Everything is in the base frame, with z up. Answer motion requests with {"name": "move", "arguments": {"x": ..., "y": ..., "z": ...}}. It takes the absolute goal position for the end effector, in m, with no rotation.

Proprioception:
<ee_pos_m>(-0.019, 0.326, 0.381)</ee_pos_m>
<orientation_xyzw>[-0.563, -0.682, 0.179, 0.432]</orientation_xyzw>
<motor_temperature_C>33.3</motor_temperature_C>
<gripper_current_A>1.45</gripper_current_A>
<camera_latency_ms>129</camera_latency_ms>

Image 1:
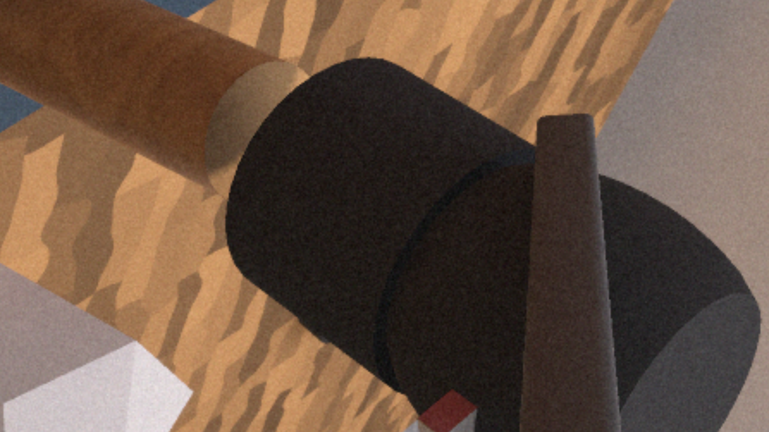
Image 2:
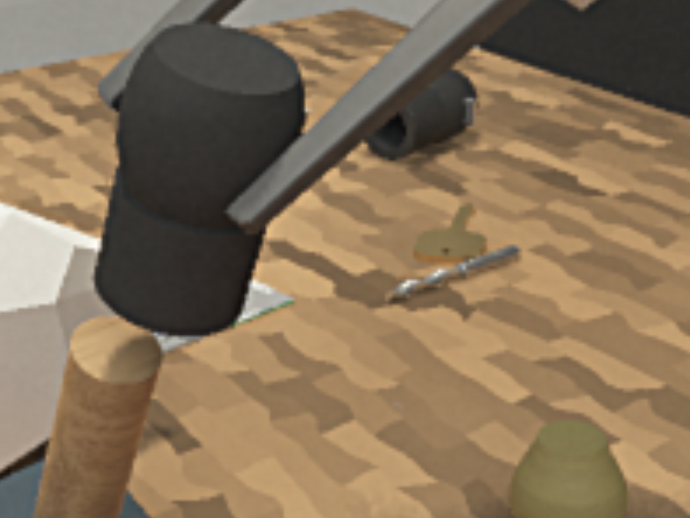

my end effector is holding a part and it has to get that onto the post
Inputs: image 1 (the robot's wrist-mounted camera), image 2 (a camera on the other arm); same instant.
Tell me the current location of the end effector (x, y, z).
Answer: (-0.019, 0.326, 0.381)
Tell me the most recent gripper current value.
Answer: 1.45 A
